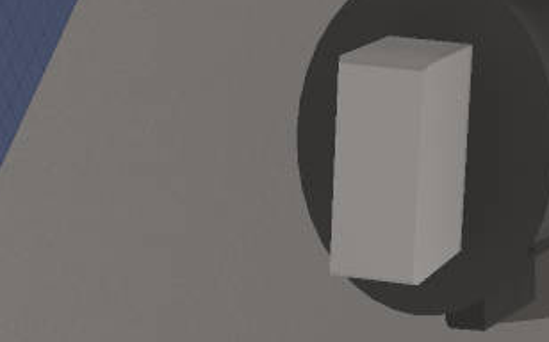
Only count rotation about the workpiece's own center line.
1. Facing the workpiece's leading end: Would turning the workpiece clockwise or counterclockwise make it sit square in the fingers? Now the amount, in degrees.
counterclockwise, 5 deg

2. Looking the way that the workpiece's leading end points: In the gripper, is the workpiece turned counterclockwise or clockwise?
counterclockwise

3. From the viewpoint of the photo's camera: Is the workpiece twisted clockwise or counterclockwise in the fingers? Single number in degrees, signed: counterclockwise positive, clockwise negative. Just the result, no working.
-5

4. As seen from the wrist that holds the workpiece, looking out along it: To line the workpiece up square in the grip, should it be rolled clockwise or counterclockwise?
clockwise
